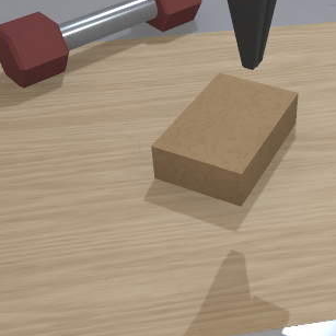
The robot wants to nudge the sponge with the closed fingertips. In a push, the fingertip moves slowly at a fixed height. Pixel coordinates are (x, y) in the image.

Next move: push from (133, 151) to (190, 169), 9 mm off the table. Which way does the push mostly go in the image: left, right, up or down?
right

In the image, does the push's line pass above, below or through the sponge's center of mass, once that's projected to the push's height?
Below it

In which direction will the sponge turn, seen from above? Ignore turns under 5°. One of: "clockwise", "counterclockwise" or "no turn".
counterclockwise
